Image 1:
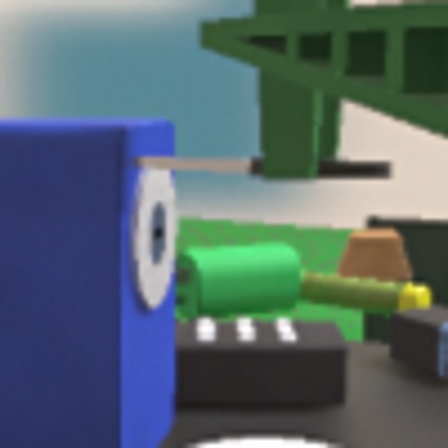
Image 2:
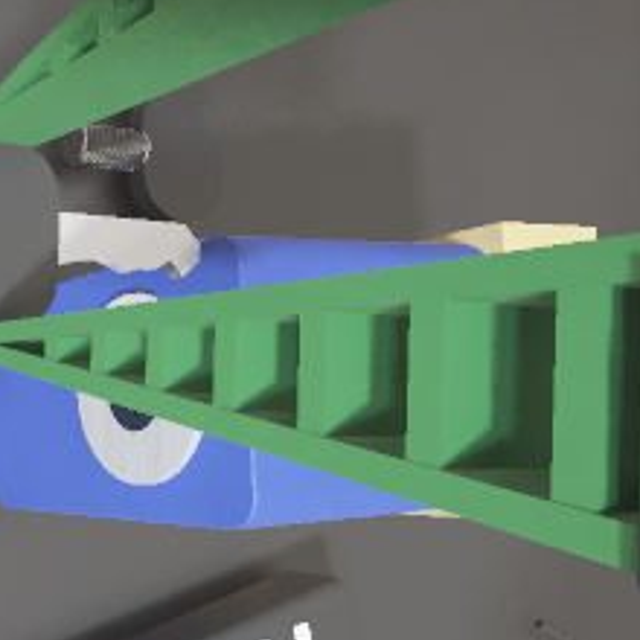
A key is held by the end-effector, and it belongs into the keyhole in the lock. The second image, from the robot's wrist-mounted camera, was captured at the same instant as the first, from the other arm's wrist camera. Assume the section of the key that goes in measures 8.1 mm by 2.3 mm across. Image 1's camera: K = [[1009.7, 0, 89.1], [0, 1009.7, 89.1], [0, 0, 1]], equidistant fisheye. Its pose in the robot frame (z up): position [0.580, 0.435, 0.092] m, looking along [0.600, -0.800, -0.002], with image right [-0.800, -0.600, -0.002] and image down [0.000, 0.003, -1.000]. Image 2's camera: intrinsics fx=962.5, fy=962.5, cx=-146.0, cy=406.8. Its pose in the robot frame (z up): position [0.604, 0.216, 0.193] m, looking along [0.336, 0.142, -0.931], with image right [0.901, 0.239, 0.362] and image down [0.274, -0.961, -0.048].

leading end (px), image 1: [133, 162]
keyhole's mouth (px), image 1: [158, 233]
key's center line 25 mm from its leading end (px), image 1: [258, 166]
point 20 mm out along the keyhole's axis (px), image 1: [249, 236]
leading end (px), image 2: [194, 253]
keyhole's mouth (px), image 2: [132, 389]
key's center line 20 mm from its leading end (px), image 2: [81, 244]
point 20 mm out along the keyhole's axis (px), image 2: [28, 392]
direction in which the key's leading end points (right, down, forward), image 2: [0.94, 0.01, 0.35]
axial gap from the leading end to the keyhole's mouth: 0.2 mm
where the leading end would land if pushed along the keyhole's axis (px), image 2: [195, 253]
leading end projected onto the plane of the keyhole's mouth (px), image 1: [132, 162]

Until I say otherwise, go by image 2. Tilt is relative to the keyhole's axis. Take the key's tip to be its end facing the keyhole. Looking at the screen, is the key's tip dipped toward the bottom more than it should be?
Yes

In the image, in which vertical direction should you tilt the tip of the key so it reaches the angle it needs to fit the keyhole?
Up

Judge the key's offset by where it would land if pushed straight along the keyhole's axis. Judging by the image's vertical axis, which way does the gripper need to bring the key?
Down

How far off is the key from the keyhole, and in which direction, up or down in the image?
21.4 mm up

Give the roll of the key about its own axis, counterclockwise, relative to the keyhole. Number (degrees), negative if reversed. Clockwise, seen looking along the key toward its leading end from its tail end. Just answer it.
-4

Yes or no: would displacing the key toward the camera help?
No

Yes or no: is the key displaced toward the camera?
Yes

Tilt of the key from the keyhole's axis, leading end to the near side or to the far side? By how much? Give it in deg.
1° to the near side

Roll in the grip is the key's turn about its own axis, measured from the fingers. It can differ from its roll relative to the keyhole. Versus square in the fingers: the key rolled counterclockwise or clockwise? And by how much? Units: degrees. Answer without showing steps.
0°

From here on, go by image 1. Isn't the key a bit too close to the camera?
Yes

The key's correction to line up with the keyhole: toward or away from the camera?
Away
